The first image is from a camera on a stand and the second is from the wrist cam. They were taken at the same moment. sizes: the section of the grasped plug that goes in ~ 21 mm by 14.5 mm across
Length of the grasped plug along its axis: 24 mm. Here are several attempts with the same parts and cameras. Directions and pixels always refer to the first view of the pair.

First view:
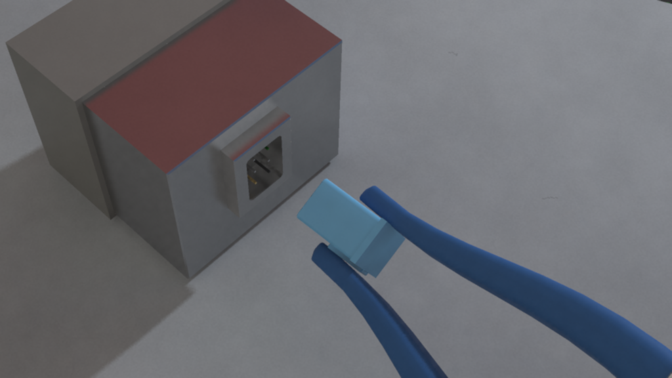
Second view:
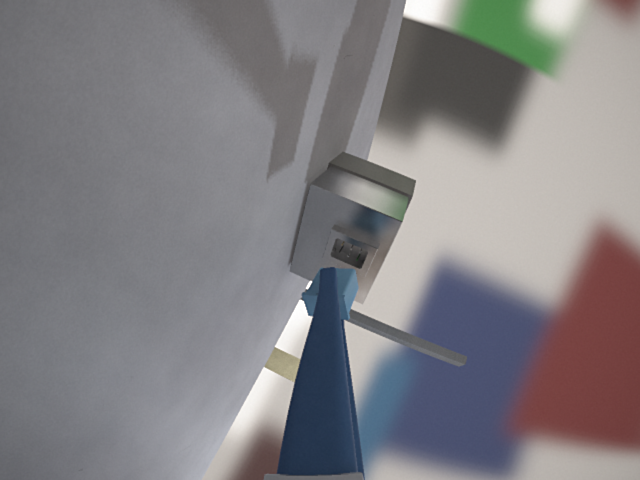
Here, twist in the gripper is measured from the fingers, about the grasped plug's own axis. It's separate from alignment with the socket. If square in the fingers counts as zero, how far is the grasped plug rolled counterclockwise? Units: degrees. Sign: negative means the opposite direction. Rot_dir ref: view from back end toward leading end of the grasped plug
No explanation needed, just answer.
0
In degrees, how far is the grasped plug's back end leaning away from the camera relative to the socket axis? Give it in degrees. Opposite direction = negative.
-1
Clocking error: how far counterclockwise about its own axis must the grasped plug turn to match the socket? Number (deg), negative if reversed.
-27
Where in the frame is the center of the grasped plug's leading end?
[321, 205]
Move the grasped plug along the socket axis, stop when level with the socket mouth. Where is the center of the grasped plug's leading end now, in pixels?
[268, 163]
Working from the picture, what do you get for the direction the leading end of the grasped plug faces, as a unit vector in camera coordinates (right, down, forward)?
[-0.74, -0.54, 0.40]
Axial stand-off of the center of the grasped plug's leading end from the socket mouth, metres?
0.0228 m

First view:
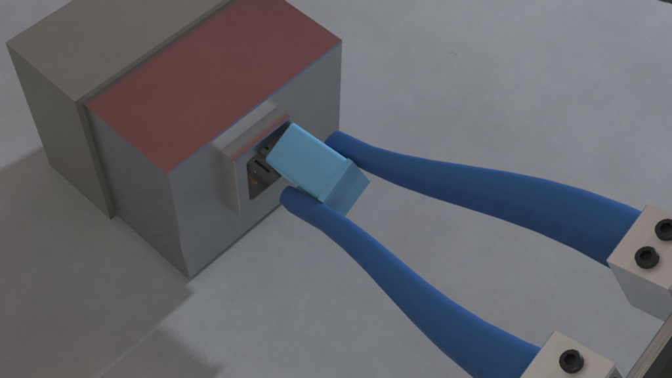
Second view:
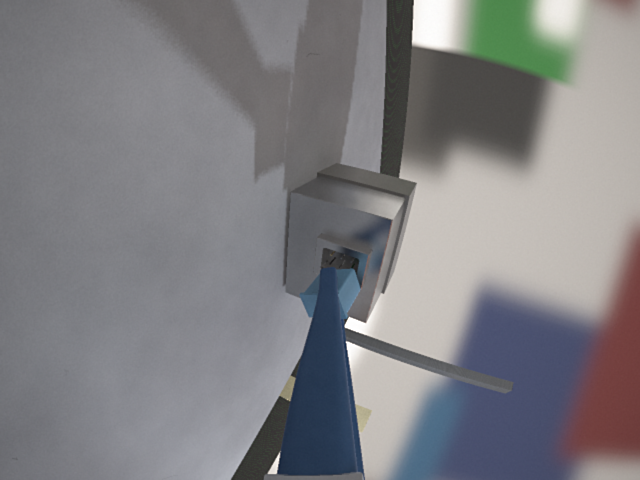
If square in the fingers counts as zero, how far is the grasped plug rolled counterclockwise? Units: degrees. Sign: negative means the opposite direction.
9
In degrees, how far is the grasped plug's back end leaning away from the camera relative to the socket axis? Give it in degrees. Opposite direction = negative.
2
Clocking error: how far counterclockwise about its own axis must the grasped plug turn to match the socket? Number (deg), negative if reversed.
-25
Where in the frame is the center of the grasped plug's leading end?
[288, 150]
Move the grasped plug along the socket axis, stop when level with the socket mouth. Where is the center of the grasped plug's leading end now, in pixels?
[284, 147]
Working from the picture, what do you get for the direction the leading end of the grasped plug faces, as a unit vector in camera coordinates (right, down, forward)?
[-0.76, -0.53, 0.36]
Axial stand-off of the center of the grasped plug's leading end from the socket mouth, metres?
0.0017 m

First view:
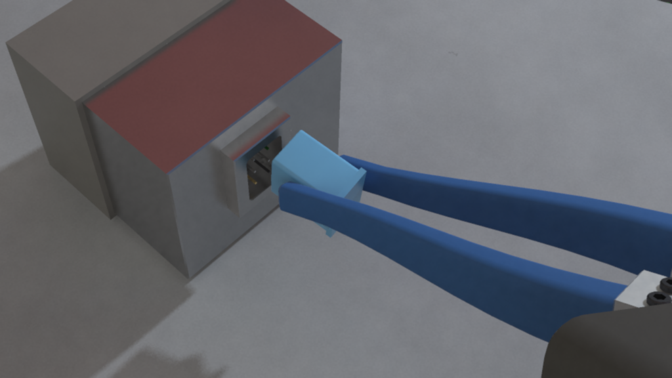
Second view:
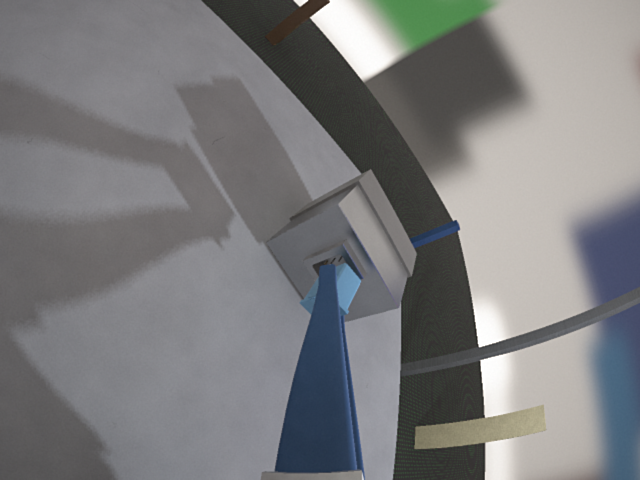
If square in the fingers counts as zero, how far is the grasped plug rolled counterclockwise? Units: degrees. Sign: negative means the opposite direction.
28
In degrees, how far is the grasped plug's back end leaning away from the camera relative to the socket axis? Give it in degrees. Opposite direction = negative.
10
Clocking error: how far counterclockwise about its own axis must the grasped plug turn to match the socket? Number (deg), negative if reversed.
-5
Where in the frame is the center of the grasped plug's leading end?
[285, 160]
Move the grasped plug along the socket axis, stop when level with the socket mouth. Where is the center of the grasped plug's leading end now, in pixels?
[272, 150]
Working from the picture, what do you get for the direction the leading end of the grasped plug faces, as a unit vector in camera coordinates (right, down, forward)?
[-0.80, -0.57, 0.22]
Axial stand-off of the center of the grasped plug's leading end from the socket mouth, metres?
0.0056 m

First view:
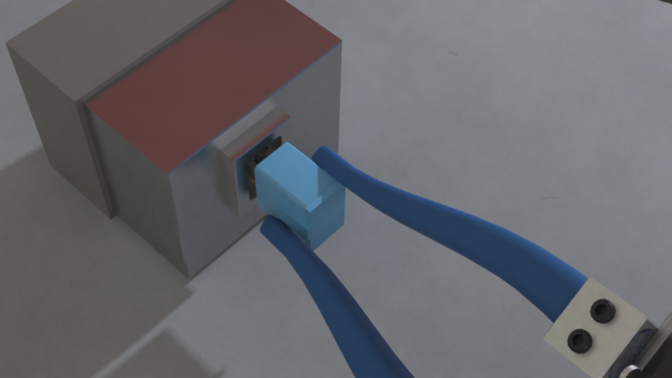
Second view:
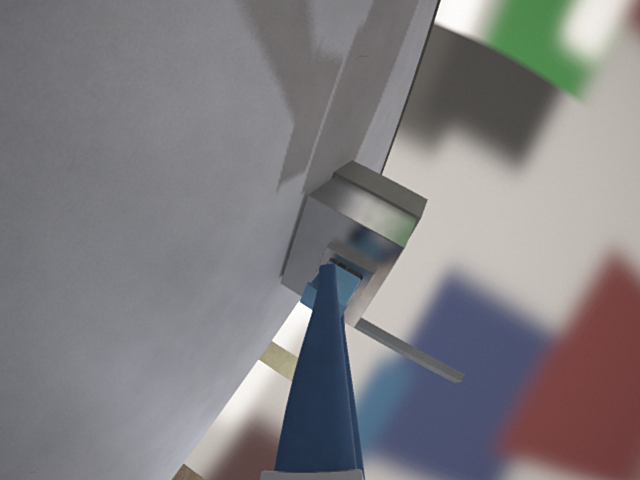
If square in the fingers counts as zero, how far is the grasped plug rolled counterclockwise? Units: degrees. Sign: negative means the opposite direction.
-30
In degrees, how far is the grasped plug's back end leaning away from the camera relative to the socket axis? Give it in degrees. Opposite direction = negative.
0
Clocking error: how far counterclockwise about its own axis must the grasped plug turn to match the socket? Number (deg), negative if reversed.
0
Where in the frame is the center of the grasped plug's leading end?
[272, 174]
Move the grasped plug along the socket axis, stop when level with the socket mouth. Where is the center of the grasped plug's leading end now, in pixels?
[265, 168]
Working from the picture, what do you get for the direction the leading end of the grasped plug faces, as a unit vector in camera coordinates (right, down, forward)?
[-0.73, -0.56, 0.39]
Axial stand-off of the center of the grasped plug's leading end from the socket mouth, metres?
0.0029 m

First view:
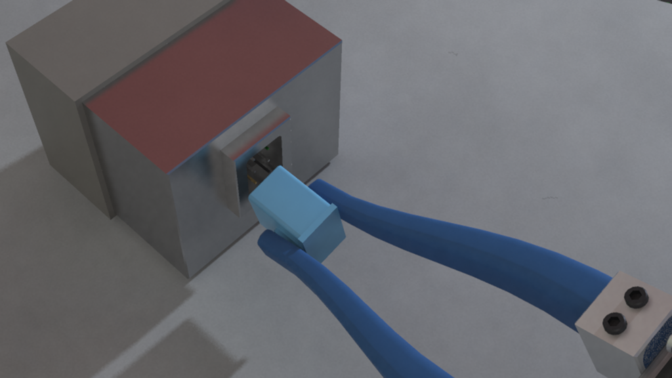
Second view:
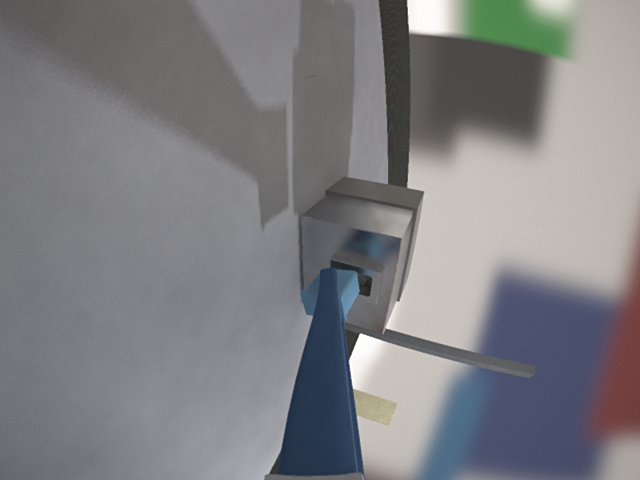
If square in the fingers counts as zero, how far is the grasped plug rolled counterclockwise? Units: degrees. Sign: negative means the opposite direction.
0
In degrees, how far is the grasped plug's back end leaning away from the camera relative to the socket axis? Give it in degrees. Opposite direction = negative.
0
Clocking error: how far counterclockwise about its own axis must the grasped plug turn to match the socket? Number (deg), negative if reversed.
-12
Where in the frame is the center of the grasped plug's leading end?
[269, 195]
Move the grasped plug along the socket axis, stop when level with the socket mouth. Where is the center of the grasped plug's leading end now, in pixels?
[258, 186]
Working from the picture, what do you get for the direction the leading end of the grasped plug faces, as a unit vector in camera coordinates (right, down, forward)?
[-0.73, -0.57, 0.39]
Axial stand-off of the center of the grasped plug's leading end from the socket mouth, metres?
0.0049 m

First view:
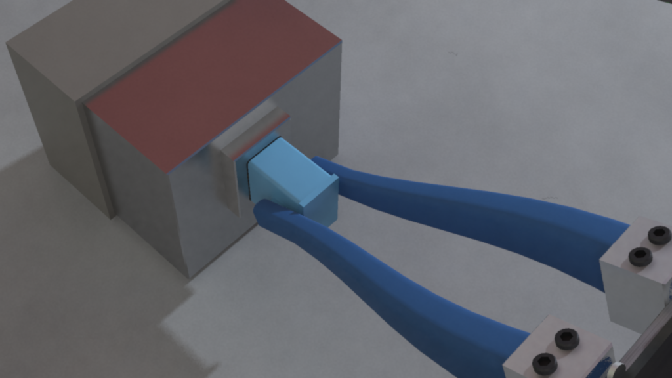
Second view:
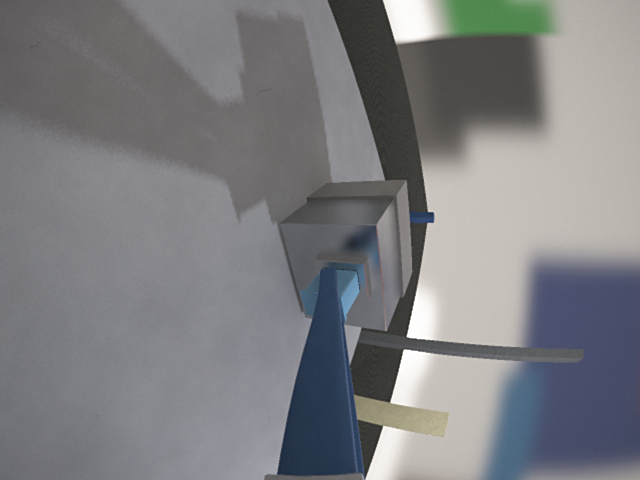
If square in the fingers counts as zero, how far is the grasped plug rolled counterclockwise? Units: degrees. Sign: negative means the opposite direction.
0
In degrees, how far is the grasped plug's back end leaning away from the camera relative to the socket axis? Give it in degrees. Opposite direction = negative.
0
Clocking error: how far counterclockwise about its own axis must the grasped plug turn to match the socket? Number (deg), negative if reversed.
0
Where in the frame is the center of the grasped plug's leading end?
[265, 169]
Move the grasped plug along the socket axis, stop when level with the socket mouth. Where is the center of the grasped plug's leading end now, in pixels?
[265, 168]
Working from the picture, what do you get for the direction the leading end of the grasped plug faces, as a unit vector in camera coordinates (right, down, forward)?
[-0.73, -0.57, 0.39]
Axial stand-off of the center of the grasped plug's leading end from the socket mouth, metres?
0.0002 m
